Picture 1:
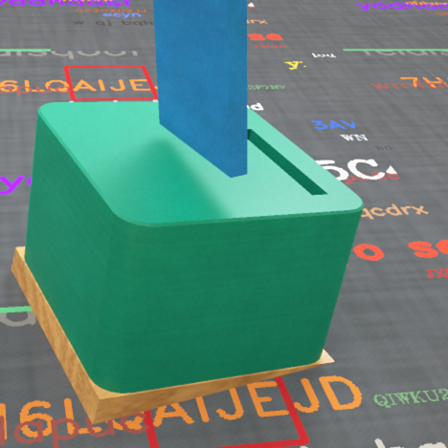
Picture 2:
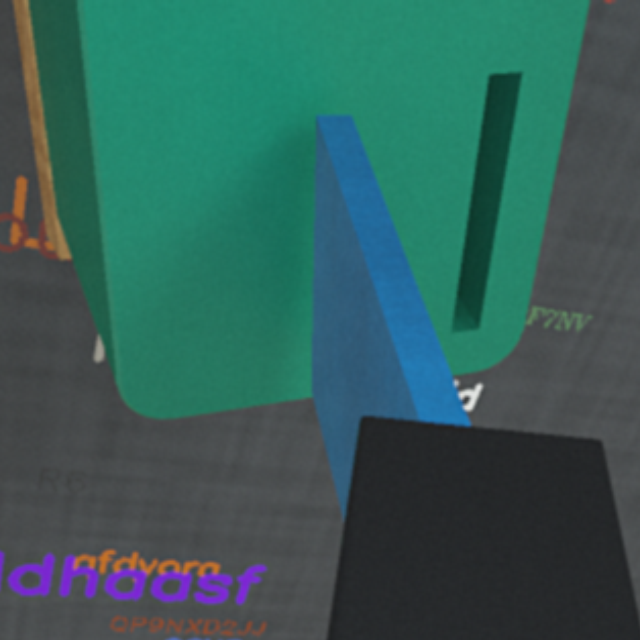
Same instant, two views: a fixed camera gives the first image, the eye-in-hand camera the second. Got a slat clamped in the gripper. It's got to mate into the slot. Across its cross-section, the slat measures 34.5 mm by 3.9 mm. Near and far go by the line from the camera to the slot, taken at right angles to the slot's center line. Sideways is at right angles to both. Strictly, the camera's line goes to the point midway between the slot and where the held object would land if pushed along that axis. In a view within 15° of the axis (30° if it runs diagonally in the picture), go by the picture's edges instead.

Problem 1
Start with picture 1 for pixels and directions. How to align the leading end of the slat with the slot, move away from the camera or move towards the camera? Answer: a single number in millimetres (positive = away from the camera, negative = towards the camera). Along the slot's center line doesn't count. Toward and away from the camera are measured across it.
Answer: 12.9
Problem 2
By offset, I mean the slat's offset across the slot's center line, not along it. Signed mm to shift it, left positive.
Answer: -17.3 mm
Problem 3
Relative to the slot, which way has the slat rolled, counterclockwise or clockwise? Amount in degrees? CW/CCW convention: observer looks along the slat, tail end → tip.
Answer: 0°
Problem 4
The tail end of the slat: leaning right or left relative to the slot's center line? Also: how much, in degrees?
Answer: 11° left
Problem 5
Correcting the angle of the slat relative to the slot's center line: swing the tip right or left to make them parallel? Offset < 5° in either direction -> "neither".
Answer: Left
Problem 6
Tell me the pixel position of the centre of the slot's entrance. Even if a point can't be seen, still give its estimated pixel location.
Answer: [279, 159]
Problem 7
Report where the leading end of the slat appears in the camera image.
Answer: [200, 147]
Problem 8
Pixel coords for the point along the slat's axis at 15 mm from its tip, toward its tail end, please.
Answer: [198, 79]
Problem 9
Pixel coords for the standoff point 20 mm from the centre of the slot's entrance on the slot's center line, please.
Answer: [299, 75]
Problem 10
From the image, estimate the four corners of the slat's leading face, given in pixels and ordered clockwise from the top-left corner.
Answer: [159, 124], [175, 121], [247, 174], [230, 178]
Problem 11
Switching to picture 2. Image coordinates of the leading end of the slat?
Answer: [329, 263]
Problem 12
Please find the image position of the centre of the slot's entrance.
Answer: [483, 213]
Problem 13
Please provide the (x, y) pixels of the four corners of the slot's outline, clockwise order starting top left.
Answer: [488, 74], [522, 71], [479, 329], [450, 333]
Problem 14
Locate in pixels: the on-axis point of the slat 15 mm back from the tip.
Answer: [349, 330]
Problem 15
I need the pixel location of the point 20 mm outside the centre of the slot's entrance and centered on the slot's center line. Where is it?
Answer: [549, 307]
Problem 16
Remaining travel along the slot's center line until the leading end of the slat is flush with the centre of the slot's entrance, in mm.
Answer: 4.2 mm
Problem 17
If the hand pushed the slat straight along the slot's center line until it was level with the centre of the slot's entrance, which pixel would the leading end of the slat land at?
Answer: [318, 243]
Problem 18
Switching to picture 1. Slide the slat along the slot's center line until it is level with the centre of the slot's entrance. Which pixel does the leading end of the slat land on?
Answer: [197, 165]
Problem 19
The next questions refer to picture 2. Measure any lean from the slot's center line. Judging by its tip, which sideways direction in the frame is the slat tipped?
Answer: Right
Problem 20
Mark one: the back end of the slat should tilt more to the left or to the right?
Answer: right
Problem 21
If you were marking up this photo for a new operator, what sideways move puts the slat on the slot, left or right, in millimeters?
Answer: Right, 18.8 mm
